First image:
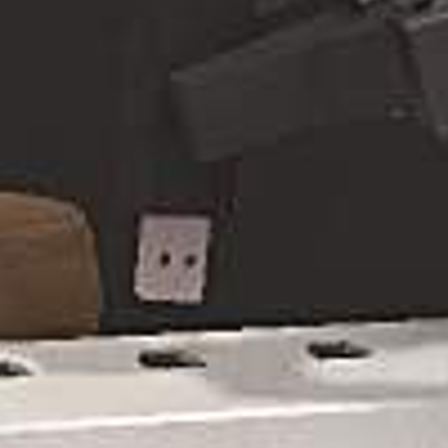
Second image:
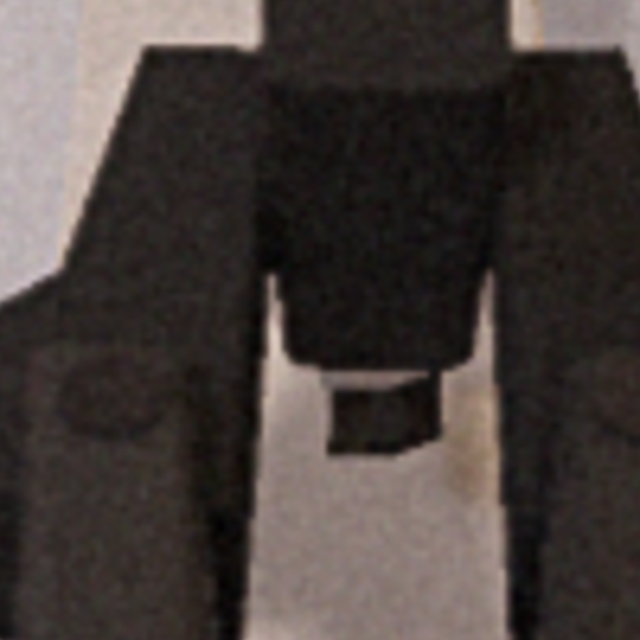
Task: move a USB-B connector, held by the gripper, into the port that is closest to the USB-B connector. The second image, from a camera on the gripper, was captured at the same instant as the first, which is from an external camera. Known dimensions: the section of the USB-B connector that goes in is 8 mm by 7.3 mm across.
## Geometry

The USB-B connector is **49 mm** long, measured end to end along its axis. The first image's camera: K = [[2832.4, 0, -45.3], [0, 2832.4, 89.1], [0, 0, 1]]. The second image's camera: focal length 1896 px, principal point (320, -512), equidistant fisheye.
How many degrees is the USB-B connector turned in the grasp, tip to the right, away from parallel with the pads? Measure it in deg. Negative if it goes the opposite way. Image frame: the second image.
0
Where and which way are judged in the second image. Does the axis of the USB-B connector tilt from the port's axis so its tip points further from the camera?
yes
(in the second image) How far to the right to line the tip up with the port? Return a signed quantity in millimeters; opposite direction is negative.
0.6
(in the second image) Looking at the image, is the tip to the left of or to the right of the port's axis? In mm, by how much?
0.6 mm left
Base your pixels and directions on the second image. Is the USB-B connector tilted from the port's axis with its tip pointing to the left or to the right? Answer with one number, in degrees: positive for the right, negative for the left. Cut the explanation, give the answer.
0
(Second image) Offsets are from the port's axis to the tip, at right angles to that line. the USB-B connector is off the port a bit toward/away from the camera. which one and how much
away, 1.1 mm
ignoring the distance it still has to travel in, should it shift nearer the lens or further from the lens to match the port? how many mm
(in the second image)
nearer the lens, 1.1 mm
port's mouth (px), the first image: (168, 359)
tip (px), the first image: (164, 294)
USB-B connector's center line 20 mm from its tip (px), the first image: (179, 150)
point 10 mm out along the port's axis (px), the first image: (171, 289)
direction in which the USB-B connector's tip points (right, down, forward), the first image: [-0.09, 0.98, 0.17]
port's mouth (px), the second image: (385, 400)
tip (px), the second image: (378, 332)
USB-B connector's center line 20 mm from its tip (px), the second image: (380, 215)
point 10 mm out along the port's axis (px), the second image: (386, 343)
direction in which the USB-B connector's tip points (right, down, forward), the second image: [0.02, 0.71, 0.70]
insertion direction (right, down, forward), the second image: [0.02, 0.76, 0.64]
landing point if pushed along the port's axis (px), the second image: (377, 386)
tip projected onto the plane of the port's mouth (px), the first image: (162, 361)
